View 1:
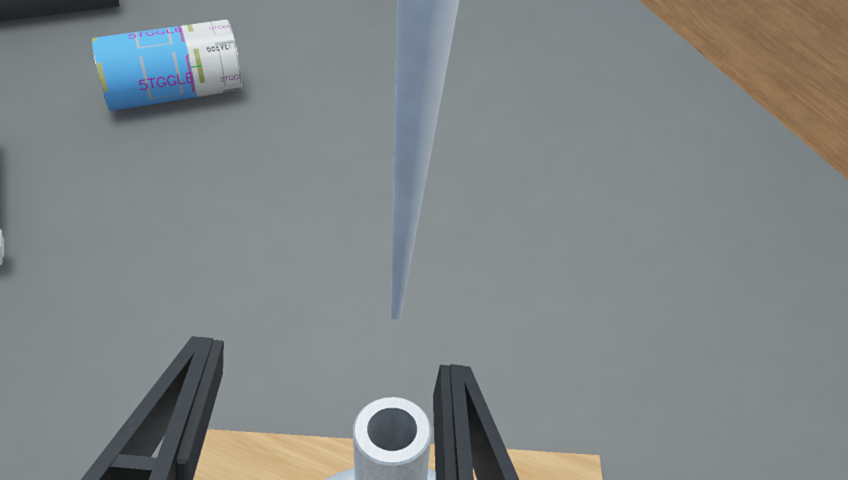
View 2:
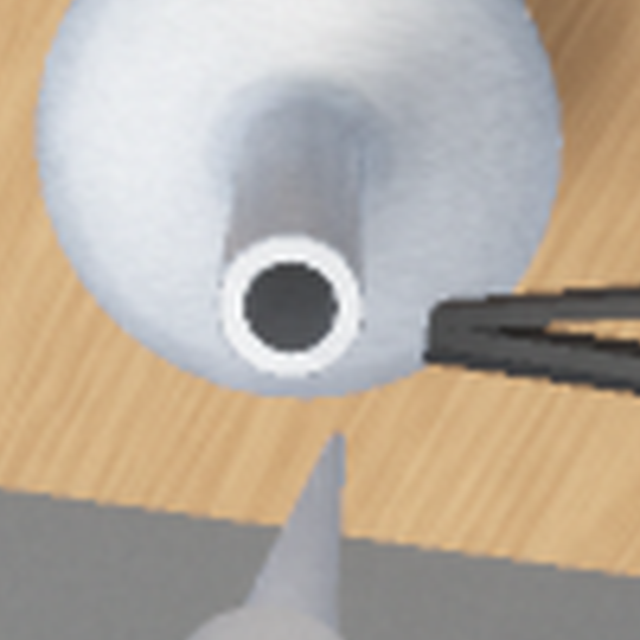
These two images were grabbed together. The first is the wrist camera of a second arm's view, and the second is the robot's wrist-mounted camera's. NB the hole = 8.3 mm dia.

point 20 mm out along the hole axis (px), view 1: x=394, y=354
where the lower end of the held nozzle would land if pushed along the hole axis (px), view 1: x=392, y=450
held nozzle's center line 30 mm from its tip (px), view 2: x=302, y=571
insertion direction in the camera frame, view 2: [-0.04, -0.41, 0.91]
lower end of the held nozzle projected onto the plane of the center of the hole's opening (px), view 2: x=337, y=310

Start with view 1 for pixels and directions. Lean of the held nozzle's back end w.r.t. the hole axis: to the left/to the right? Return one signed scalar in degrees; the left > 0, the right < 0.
-3.1

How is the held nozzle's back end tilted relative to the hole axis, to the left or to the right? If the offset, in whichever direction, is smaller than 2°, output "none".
right
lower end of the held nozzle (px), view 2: x=337, y=440
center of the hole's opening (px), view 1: x=392, y=428

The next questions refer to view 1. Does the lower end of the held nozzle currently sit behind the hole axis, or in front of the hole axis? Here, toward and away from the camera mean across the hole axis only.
in front

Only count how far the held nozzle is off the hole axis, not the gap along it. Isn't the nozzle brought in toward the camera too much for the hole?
Yes
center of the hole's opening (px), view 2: x=290, y=307
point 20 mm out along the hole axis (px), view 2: x=286, y=380
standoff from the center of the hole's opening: 33.5 mm
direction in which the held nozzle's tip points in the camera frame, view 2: [0.03, -0.35, 0.94]
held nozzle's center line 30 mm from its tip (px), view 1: x=415, y=118

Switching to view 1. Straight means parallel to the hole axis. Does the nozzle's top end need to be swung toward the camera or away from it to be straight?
The top end needs to be swung toward the camera.
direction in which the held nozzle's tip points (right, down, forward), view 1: [-0.09, 0.77, 0.64]
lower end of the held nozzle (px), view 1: x=395, y=315

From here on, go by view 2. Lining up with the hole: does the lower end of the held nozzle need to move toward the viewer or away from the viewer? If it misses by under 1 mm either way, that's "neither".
neither

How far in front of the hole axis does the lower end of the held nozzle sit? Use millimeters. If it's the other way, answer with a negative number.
-0.1
